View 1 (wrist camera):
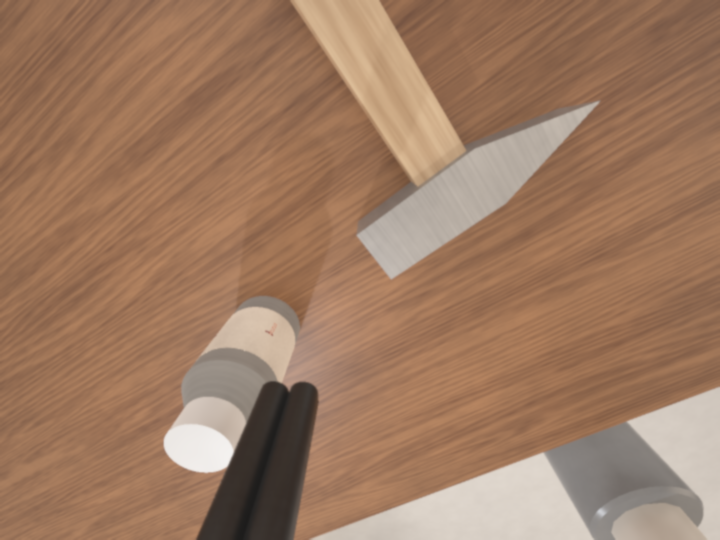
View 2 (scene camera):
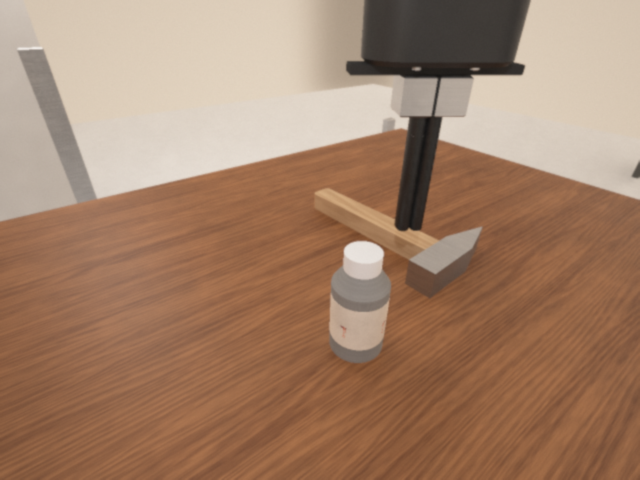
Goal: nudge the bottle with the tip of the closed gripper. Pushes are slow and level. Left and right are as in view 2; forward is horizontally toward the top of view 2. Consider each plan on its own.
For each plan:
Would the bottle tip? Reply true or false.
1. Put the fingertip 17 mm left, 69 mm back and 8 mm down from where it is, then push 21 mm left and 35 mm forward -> true
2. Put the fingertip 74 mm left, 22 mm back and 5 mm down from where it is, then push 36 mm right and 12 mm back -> true
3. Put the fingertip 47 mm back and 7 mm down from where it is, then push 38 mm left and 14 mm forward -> true
